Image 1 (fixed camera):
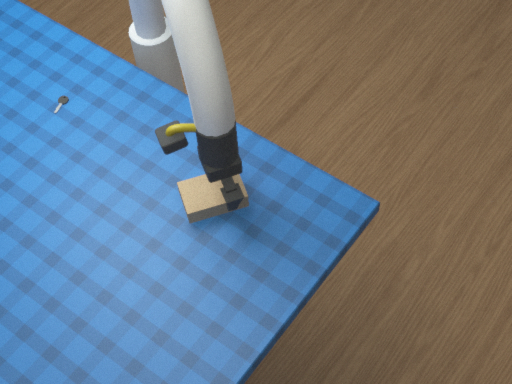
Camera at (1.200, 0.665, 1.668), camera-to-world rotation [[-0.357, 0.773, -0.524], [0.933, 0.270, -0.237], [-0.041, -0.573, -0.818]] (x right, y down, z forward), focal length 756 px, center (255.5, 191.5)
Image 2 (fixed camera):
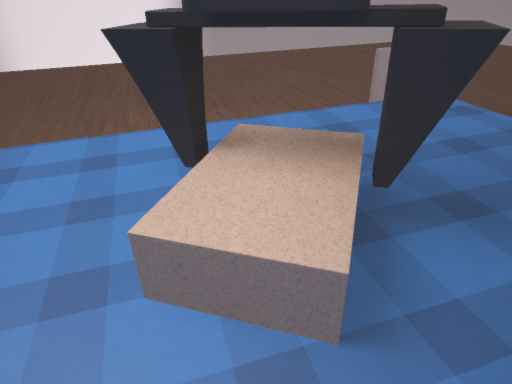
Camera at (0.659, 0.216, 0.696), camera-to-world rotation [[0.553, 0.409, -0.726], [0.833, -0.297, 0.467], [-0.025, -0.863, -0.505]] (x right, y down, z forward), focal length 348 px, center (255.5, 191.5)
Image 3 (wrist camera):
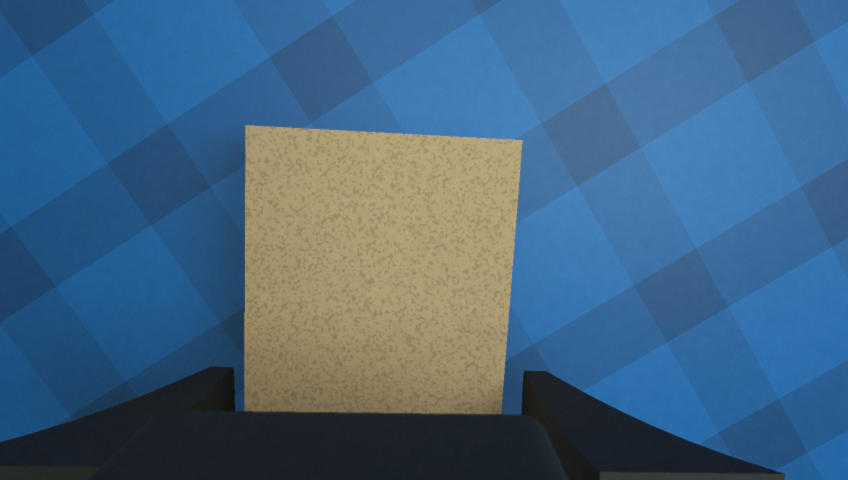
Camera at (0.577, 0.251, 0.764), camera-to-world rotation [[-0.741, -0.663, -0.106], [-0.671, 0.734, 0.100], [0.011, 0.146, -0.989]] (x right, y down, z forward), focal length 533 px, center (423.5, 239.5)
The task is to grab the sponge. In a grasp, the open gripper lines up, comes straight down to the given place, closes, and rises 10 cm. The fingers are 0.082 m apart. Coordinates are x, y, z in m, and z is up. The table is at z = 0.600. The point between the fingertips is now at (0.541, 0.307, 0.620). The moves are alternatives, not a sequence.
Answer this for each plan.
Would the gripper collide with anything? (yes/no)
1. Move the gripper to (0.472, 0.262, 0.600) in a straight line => yes
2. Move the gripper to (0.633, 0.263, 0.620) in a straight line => yes
